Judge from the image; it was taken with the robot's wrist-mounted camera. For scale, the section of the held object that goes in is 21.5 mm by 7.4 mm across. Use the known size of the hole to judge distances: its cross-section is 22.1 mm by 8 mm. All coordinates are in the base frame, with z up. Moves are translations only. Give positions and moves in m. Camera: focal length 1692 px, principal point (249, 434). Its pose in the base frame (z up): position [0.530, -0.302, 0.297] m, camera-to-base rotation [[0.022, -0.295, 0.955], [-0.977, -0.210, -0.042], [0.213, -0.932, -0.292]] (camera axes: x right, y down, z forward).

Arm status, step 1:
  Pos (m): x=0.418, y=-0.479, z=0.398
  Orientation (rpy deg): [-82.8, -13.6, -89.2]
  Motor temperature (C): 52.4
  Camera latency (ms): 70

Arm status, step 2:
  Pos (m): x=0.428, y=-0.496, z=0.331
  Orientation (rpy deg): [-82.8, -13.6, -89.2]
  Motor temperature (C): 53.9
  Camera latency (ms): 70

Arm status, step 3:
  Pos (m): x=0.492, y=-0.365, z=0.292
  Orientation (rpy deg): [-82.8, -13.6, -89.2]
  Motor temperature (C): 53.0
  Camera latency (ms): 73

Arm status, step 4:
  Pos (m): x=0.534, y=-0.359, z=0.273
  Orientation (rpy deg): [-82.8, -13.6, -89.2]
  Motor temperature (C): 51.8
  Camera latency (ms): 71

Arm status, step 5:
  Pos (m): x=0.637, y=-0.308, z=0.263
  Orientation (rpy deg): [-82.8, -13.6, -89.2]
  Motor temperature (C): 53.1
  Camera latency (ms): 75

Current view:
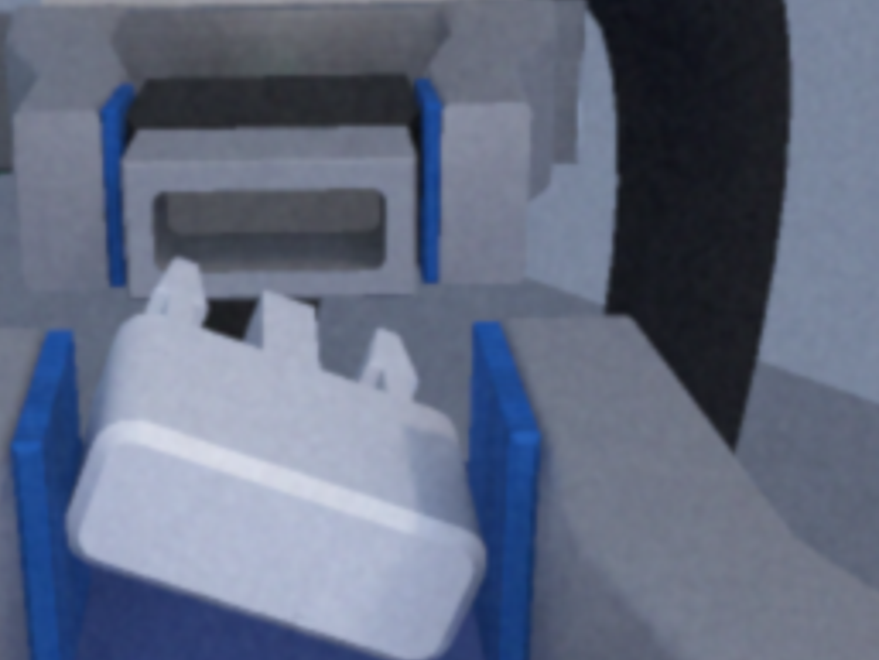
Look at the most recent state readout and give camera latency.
75 ms
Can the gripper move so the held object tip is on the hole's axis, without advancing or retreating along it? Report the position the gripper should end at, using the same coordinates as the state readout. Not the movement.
x=0.637, y=-0.307, z=0.265
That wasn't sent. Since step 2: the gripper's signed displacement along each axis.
x=0.209, y=0.188, z=-0.068
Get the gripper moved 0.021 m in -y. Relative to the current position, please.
x=0.000, y=-0.021, z=0.000
